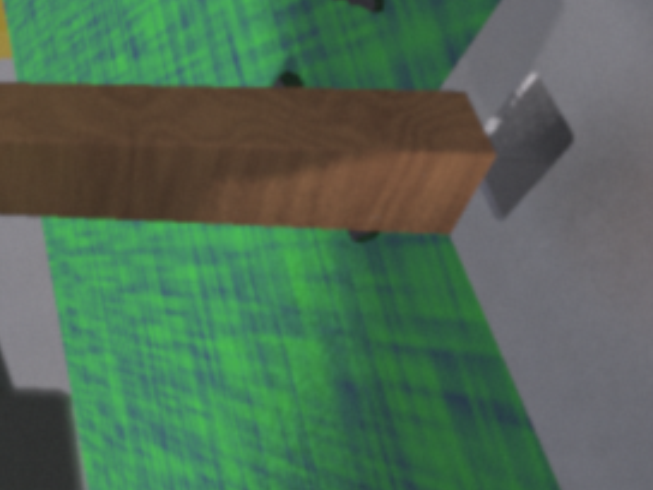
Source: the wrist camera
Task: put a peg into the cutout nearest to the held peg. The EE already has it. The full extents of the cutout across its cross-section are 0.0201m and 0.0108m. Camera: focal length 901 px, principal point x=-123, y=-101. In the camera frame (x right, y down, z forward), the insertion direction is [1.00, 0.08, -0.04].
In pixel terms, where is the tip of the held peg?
x=457, y=163

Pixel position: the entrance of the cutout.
x=515, y=147

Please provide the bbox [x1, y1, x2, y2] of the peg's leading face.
[423, 88, 496, 235]

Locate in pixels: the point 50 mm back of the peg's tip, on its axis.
x=92, y=152

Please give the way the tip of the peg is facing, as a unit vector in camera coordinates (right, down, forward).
[0.99, -0.01, -0.14]

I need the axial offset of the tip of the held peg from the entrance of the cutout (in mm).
10.4 mm

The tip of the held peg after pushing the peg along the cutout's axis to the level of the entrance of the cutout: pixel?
x=533, y=170

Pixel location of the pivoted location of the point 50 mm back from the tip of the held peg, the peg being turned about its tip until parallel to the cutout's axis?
x=99, y=132

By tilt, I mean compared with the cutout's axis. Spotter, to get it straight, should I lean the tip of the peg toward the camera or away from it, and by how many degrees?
Away from the camera, 7°

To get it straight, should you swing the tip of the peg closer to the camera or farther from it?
farther

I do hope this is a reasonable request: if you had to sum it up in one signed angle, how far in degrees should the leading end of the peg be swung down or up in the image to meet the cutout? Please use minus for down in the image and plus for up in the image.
-3°

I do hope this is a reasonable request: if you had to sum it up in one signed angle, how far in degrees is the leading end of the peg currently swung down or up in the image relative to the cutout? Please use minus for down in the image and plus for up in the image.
+3°

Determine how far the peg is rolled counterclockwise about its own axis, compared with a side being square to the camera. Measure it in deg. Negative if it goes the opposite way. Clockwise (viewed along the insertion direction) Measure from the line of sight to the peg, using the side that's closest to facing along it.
35

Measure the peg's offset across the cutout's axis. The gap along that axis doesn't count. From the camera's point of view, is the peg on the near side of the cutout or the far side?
The near side.

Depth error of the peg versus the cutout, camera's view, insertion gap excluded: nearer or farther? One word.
nearer
